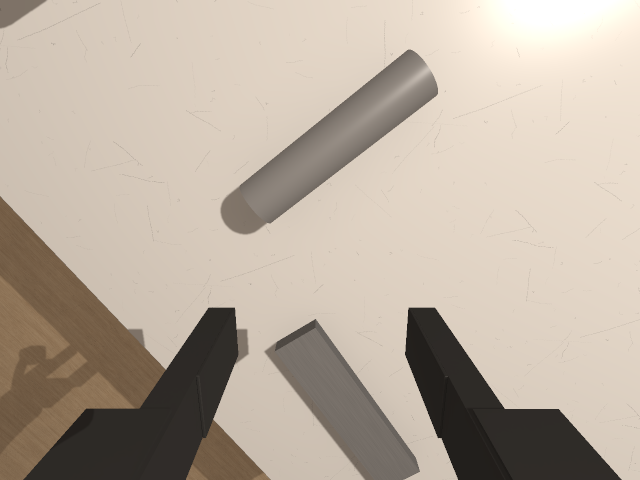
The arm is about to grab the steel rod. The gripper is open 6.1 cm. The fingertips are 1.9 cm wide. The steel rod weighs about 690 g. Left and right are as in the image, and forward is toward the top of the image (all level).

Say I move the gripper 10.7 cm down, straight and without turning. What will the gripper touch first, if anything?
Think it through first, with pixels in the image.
Path of the gripper's tip: (321, 331) to (321, 246)
Height above the table: 12.1 cm to 1.4 cm
Nothing is in the way.
Answer: Nothing

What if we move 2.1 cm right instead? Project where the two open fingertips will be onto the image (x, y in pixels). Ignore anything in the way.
(295, 331) and (465, 331)

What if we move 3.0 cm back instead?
(241, 401) and (401, 401)

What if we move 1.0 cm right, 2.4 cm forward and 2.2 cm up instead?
(248, 293) and (464, 293)
